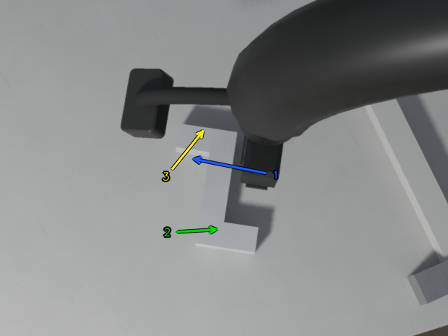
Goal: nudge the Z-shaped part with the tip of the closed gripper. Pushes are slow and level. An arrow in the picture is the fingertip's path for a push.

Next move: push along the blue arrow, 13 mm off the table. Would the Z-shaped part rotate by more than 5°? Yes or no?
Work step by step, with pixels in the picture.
The push goes from (265, 173) to (194, 159).
In the picture, it goes mostly left.
The center of mass is at (216, 188).
The push's line passes above the center of mass.
Pushing left, above the center of mass, turns it counterclockwise.
Answer: Yes
